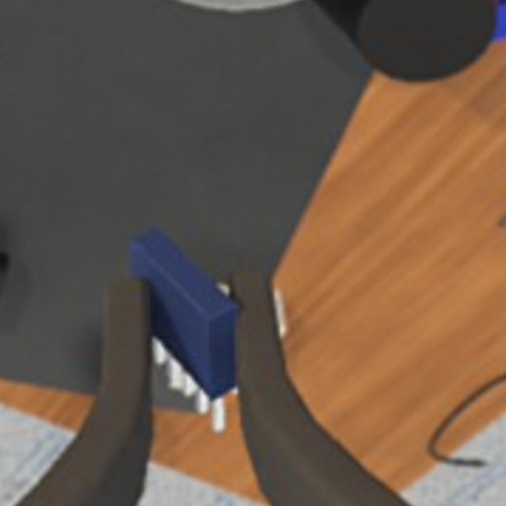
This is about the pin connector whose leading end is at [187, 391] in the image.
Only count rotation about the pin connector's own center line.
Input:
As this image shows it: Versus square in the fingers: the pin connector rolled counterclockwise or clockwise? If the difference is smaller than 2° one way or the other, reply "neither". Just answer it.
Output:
Counterclockwise

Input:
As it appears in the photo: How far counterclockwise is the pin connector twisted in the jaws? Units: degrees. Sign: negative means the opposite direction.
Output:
+32

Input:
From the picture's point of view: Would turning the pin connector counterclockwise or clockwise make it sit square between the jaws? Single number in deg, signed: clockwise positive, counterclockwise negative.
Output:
+32

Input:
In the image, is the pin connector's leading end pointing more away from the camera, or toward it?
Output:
Away
